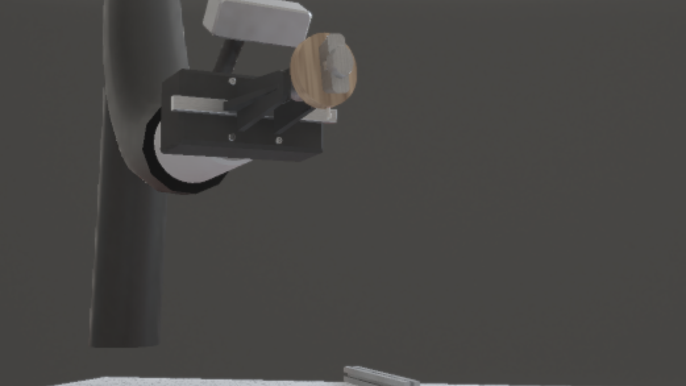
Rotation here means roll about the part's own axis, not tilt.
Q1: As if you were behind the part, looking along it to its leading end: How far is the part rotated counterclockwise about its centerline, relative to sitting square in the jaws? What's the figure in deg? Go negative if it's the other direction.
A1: -5
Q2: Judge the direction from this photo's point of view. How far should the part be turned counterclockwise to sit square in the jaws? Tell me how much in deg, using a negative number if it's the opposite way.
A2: -5
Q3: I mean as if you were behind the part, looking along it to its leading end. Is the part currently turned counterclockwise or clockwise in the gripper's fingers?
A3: Clockwise
